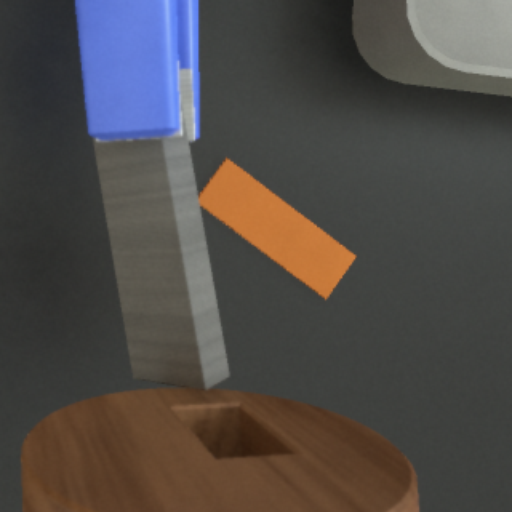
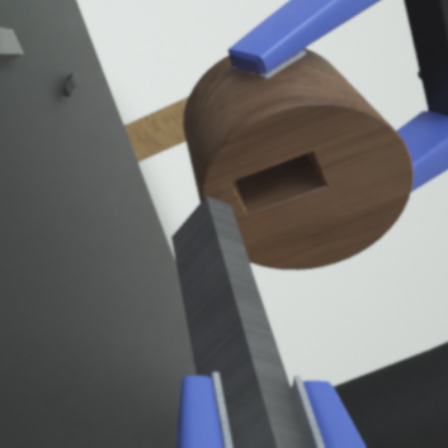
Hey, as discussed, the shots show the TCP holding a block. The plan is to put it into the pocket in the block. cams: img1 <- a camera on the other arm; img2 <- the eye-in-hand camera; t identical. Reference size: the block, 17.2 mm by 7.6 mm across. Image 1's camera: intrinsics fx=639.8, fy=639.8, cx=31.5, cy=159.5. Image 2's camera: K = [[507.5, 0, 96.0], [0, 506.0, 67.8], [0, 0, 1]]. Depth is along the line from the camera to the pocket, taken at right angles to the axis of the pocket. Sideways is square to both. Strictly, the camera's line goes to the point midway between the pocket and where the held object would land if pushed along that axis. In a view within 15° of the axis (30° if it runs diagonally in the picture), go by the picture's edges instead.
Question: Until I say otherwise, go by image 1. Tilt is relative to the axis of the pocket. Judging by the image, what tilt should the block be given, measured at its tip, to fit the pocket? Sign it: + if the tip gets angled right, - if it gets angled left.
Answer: -7°
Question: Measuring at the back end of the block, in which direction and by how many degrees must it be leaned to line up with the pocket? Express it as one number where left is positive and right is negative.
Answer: -7°
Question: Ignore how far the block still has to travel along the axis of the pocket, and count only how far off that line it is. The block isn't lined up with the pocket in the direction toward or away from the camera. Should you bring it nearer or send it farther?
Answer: Nearer
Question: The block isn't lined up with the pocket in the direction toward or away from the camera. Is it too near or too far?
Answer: Too far
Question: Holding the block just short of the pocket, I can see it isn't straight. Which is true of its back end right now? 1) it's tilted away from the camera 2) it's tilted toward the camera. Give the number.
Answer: 2
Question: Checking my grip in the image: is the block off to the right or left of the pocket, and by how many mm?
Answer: Left, 7.8 mm
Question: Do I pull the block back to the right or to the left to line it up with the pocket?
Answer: right
